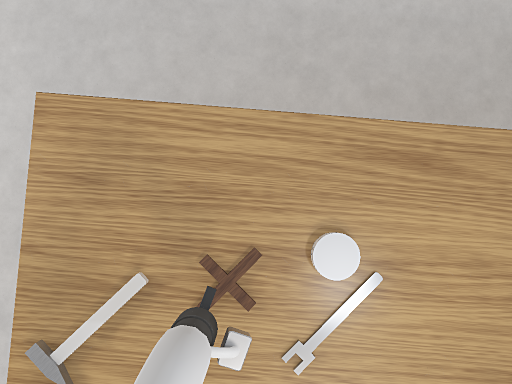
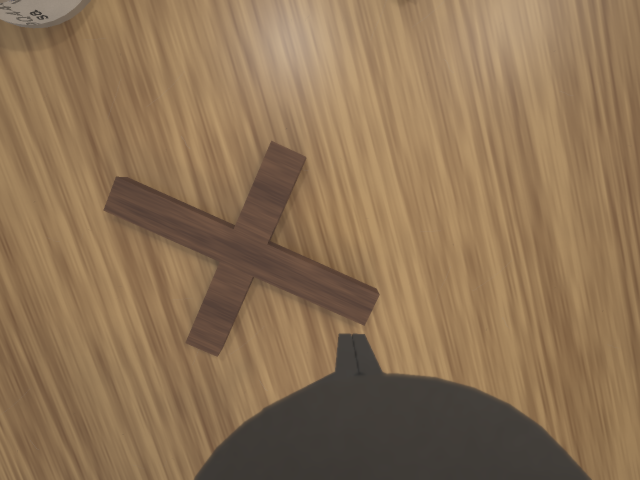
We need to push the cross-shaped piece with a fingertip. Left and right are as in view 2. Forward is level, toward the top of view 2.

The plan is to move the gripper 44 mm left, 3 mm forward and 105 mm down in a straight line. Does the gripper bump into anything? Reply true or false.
true
